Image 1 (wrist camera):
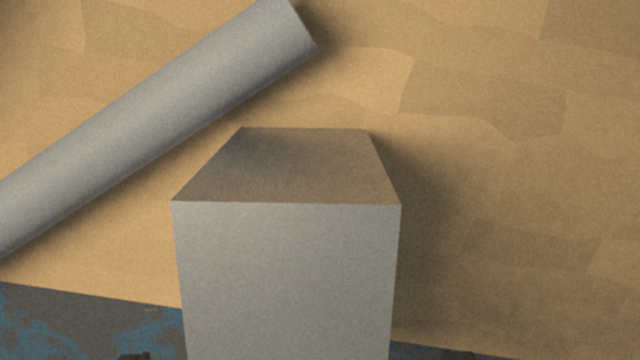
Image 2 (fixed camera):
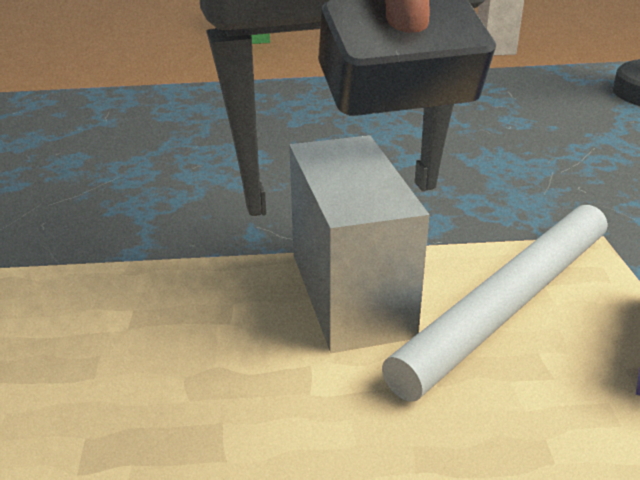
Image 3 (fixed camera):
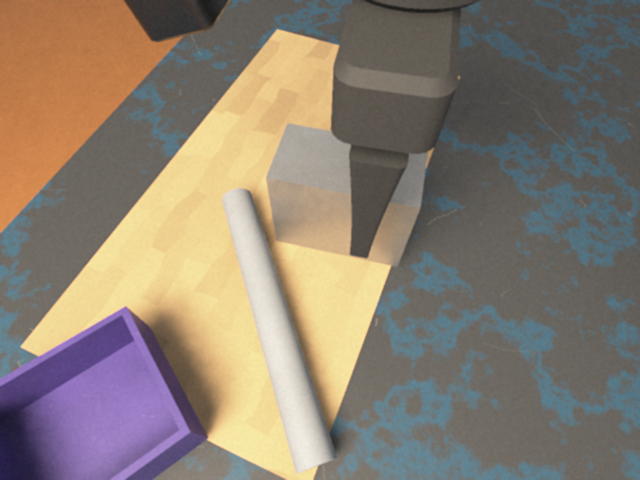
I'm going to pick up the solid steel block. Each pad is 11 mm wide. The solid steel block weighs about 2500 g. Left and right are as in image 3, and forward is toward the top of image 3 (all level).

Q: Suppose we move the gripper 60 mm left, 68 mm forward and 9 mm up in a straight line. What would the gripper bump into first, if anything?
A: The solid steel block
